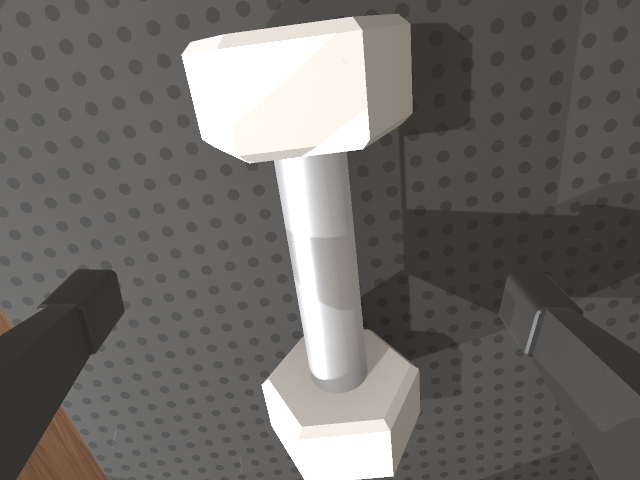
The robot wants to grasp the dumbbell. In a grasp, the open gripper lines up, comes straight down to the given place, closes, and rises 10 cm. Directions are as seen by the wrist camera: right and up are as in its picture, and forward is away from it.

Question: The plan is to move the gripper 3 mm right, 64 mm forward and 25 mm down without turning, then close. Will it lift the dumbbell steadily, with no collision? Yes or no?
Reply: No

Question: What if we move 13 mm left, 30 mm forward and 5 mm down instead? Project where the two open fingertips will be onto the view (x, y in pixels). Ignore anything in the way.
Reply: (125, 295) and (423, 297)

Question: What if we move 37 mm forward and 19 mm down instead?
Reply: (172, 332) and (455, 334)

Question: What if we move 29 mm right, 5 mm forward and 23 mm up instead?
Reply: (241, 204) and (604, 208)

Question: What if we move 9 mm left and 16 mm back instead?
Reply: (43, 301) and (492, 304)
